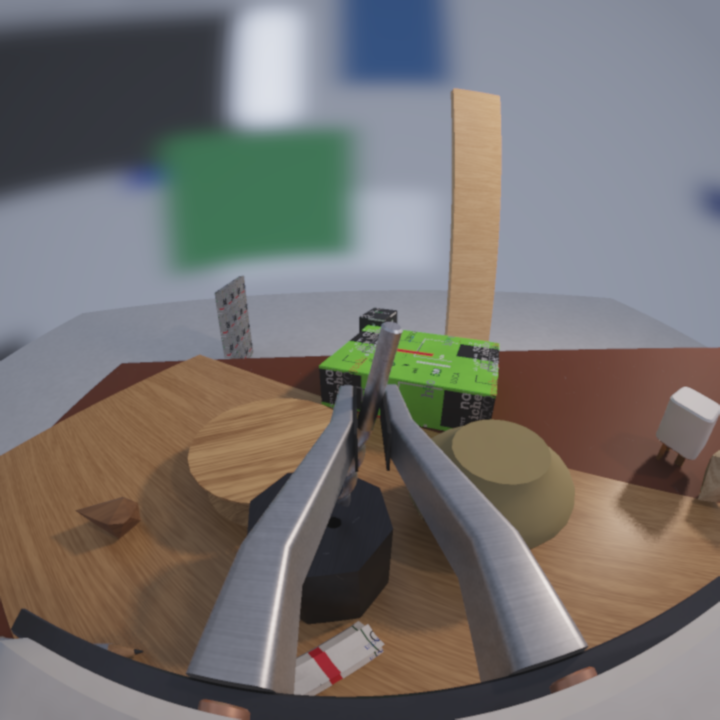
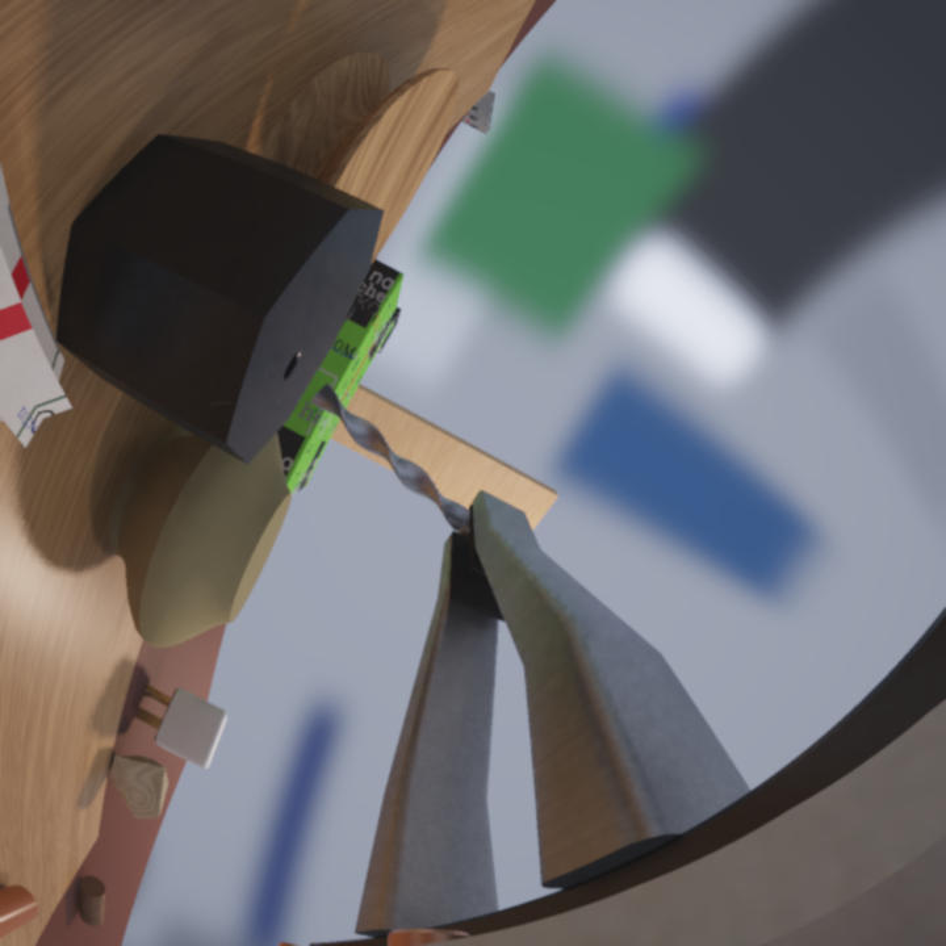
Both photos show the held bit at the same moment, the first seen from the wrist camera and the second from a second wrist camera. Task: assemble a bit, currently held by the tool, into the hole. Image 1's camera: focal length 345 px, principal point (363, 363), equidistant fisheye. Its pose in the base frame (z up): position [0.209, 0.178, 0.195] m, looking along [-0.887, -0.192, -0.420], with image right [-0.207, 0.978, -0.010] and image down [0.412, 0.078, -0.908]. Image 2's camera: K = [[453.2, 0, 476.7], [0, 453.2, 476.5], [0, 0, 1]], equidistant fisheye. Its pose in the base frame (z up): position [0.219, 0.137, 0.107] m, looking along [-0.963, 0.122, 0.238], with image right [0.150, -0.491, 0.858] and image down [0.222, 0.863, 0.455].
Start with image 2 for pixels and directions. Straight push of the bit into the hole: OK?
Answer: Not yet. Tilt the bit's back end 14° toward the top of the picture and 4° to the far side, pivoting on its leading end. Move the bit 2.2 mm toward the top of the picture and 5.2 mm to the near side. Then slide it straight in.
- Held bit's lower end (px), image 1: (342, 502)
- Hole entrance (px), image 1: (333, 522)
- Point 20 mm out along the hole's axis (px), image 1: (329, 487)
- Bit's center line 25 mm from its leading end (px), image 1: (354, 463)
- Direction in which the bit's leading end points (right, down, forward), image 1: [-0.20, 0.82, 0.53]
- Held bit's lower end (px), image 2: (319, 392)
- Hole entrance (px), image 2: (292, 366)
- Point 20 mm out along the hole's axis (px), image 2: (375, 410)
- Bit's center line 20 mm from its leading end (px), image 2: (386, 453)
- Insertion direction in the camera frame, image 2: [-0.86, -0.45, -0.24]
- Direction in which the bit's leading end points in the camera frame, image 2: [-0.73, -0.66, -0.17]
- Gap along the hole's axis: 7.0 mm
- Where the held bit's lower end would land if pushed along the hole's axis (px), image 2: (292, 377)
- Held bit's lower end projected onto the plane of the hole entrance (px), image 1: (343, 514)
